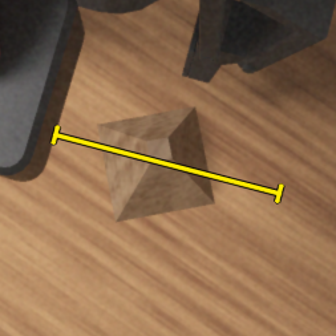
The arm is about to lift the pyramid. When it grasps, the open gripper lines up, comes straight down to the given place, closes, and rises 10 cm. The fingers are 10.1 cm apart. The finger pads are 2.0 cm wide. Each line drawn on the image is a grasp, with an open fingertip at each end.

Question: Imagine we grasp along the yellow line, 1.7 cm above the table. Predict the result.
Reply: It slips out of the fingers as they lift.
